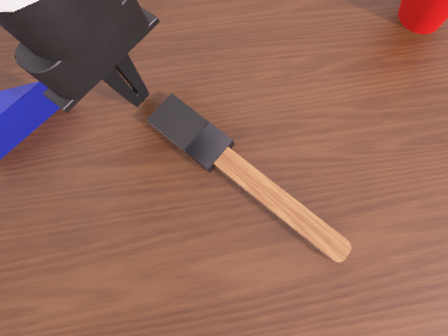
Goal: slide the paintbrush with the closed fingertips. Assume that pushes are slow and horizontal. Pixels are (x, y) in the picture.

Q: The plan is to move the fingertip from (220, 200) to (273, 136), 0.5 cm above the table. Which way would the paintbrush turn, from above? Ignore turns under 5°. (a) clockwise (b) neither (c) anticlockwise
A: c
